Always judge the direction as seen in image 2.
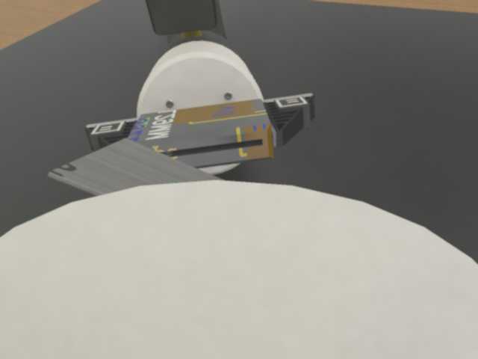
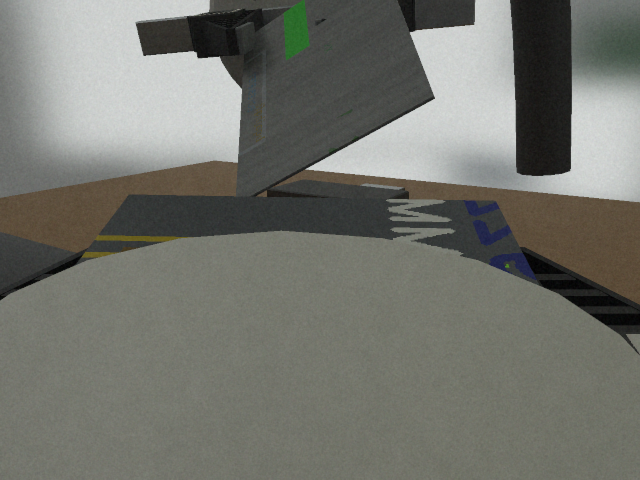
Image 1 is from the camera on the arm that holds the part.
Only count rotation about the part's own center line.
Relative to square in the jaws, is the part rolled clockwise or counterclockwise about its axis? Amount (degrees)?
25 deg counterclockwise

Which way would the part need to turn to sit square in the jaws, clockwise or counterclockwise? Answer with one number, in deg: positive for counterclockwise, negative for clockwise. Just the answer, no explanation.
-25
